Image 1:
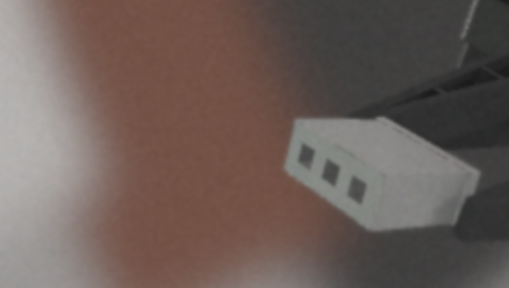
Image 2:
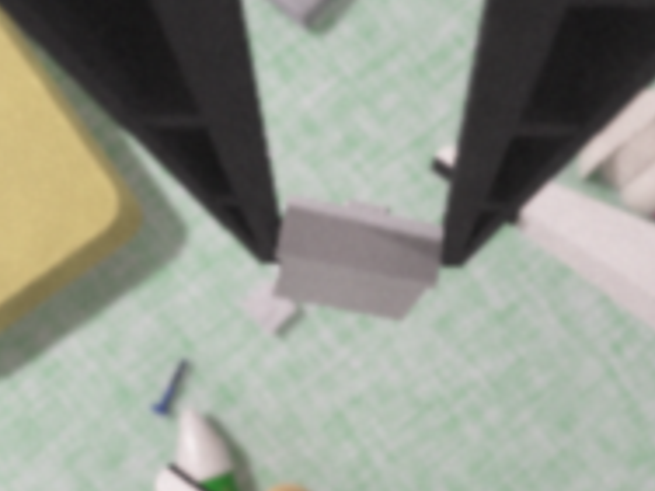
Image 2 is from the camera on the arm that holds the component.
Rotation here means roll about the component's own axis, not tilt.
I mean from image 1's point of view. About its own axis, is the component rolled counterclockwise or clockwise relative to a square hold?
counterclockwise

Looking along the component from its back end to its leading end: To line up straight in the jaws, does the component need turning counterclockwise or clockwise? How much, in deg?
7.2 deg counterclockwise

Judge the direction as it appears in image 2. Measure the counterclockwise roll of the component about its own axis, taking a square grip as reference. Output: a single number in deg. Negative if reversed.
-7.2

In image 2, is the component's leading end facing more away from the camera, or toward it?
away

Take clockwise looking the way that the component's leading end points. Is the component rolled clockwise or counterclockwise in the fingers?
clockwise
